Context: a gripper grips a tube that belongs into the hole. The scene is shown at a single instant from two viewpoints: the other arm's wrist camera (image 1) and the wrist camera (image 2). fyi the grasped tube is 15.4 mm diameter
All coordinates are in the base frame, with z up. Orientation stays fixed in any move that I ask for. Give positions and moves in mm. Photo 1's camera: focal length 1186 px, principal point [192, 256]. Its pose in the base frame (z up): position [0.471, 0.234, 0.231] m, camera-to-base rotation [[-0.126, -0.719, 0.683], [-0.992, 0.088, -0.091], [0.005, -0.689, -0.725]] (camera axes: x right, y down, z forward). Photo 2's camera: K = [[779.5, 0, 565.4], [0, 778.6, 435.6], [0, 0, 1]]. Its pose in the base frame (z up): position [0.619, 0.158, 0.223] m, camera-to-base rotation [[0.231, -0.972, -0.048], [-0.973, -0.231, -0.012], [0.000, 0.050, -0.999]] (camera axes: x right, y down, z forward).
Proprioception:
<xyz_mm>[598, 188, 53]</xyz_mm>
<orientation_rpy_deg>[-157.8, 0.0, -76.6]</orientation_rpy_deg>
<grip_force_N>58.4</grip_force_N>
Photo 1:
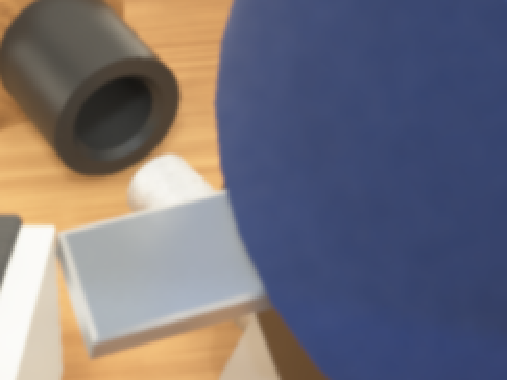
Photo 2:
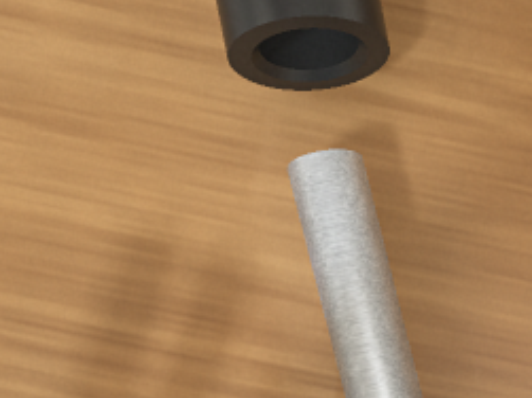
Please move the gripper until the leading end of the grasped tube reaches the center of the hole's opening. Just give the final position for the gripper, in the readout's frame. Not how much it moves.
[618, 194, 56]

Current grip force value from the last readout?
58.4 N
